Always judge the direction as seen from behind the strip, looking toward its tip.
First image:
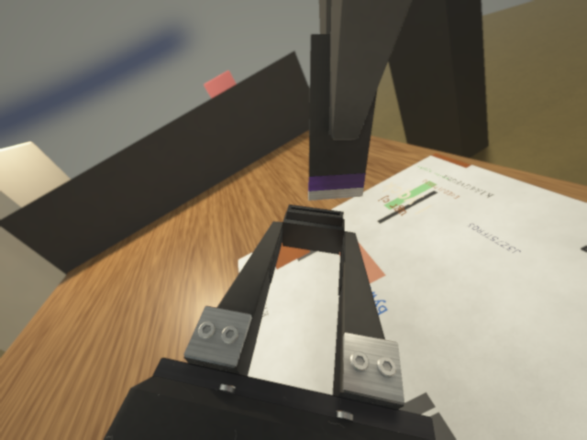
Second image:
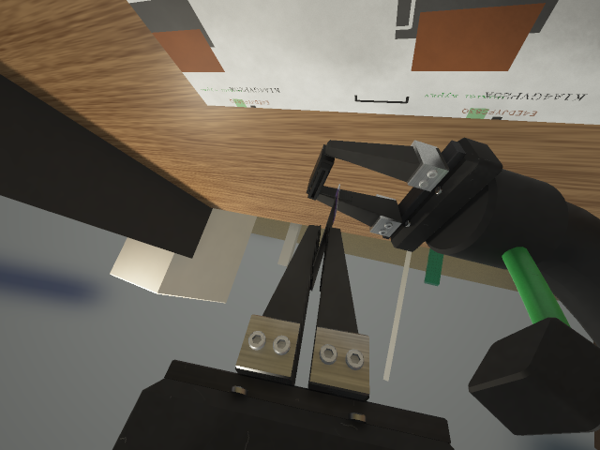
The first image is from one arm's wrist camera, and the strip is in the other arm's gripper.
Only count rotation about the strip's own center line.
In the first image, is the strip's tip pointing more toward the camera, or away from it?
away
